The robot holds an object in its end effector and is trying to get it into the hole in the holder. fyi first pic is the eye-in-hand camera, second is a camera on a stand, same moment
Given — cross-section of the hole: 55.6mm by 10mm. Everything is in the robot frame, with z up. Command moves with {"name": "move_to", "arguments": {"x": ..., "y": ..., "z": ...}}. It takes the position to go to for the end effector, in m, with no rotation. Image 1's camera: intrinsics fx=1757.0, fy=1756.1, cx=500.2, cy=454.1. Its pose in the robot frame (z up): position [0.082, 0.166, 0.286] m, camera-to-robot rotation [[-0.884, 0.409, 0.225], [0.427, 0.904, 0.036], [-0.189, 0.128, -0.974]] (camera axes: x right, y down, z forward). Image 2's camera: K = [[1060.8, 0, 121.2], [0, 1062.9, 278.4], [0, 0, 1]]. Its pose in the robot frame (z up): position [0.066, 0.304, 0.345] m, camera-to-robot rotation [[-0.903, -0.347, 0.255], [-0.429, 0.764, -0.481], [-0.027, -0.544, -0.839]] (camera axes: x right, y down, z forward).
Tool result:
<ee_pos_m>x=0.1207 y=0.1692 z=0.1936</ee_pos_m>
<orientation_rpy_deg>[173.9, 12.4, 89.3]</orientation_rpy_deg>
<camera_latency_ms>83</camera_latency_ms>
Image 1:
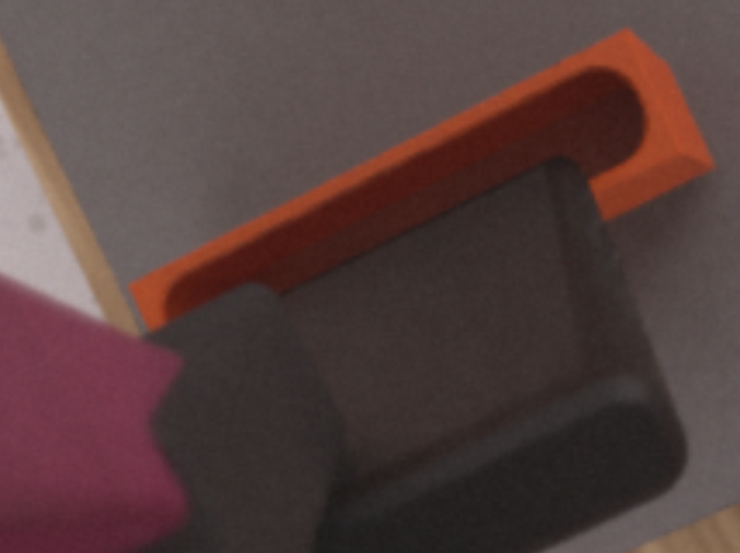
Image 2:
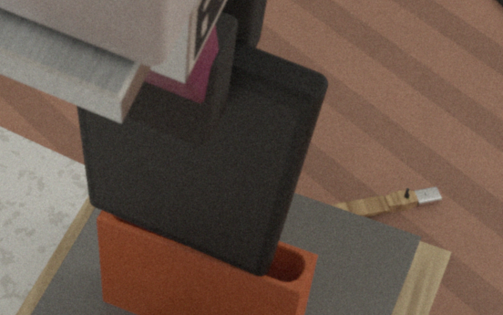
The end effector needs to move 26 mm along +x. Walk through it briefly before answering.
Now at x=0.1207 y=0.1692 z=0.1936
Move by x=0.0260 y=0.0000 z=0.0000
x: 0.1207 + 0.0260 = 0.1467
y: 0.1692 + 0.0000 = 0.1692
z: 0.1936 + 0.0000 = 0.1936
=> {"name": "move_to", "arguments": {"x": 0.1467, "y": 0.1692, "z": 0.1936}}

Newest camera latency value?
83 ms

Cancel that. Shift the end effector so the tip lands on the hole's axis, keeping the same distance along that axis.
{"name": "move_to", "arguments": {"x": 0.1149, "y": 0.1644, "z": 0.1936}}
